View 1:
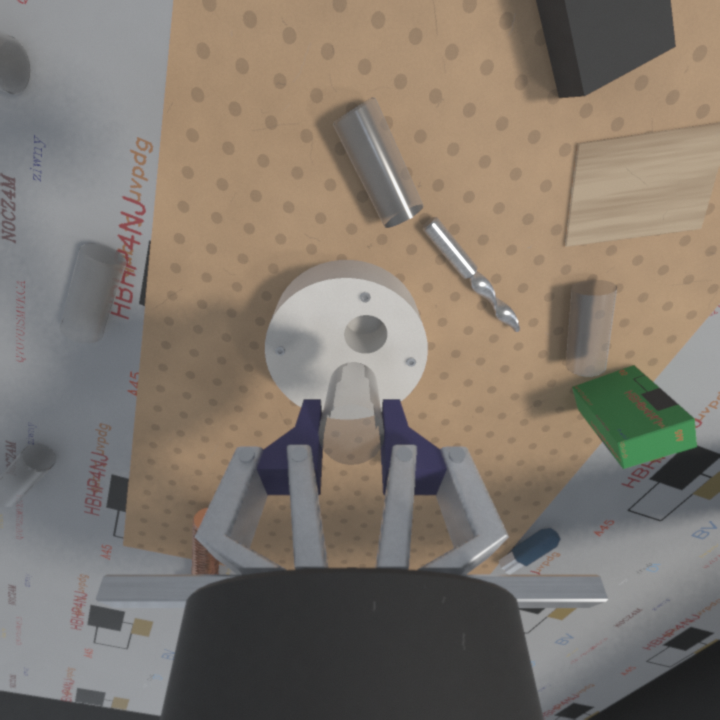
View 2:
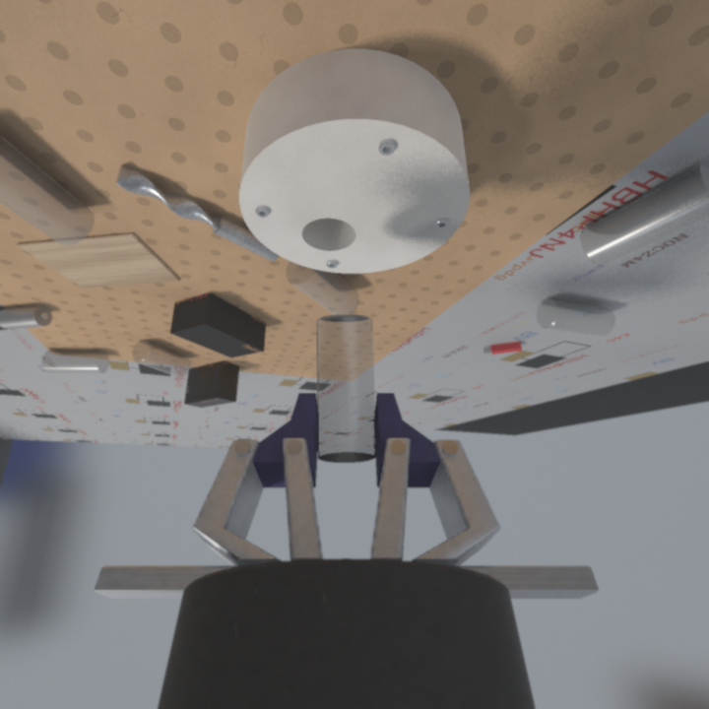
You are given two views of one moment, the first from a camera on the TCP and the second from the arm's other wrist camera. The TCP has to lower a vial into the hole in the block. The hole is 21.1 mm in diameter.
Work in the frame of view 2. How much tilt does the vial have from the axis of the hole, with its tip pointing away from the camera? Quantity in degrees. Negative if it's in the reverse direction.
-16
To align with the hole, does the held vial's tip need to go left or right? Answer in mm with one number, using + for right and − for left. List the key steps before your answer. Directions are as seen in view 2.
Tip at [344, 318], hole at [329, 235]
Gap along the axis ≈ 37.2 mm
Pushed straight in, it lands at [344, 229]
Its miss has a component of 15.6 px right
Scale that way ≈ 2.59 px/mm
Offset = 15.6 / 2.59 = 6.0 mm
Answer: -6.0
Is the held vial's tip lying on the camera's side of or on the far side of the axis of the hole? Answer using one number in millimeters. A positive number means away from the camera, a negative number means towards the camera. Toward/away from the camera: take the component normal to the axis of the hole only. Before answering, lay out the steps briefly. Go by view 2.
View 2: tip at [344, 318], hole at [329, 235]
View 1: tip at [353, 384], hole at [365, 334]
Let g be the gap along the axis, d the offset away from view 2's camera, and s the offset to the right in view 2
s ≈ 6.0 mm
In view 2 it looks 27.9 mm out along the axis: 0.82 g + 0.58 d - 0.01 s = 27.9
In view 1 it looks 20.1 mm out along the axis: 0.46 g - 0.88 d - 0.09 s = 20.1
Solving: g = 37.0 mm, d = -4.1 mm
Answer: -4.1
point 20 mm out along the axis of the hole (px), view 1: [367, 355]
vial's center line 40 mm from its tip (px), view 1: [351, 424]
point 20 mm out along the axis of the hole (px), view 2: [328, 280]
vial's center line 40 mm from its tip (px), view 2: [346, 433]
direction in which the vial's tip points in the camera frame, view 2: [-0.02, -1.00, 0.07]
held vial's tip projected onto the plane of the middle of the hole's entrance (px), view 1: [353, 341]
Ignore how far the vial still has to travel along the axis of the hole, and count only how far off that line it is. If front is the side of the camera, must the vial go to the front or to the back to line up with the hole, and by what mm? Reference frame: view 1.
To the front, 3.7 mm.
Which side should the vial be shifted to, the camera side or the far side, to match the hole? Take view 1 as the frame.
The camera side, 3.7 mm.
